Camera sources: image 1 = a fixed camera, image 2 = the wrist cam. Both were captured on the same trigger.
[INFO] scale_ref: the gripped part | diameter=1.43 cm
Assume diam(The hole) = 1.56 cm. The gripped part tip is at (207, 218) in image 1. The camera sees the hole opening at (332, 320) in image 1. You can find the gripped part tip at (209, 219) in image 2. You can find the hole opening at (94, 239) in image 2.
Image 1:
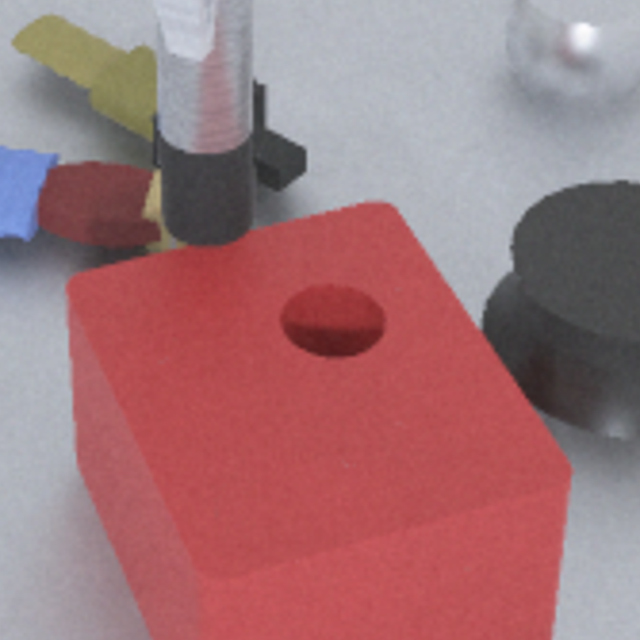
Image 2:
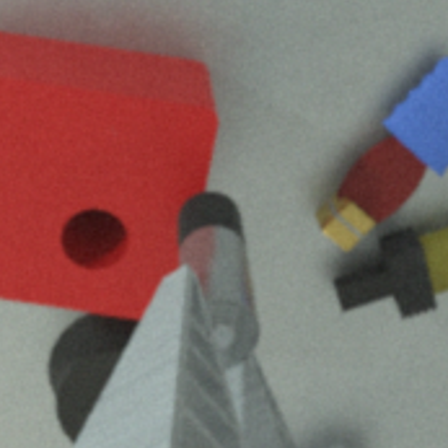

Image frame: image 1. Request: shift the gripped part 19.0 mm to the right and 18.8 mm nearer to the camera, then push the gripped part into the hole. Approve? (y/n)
Yes. It's already straight, so go ahead.
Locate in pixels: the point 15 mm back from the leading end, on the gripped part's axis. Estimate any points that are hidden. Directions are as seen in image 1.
(206, 144)
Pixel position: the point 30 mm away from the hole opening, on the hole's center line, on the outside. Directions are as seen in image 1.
(337, 164)
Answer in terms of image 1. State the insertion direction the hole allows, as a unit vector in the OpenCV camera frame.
[0.06, 0.83, 0.56]
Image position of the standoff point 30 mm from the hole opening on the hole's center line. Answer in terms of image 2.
(86, 305)
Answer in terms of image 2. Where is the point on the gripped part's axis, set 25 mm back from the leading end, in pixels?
(214, 270)
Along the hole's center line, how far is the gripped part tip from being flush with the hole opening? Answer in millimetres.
3.1 mm
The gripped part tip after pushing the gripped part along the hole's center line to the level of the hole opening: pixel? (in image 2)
(208, 214)
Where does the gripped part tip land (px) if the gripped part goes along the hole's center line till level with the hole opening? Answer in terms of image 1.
(208, 233)
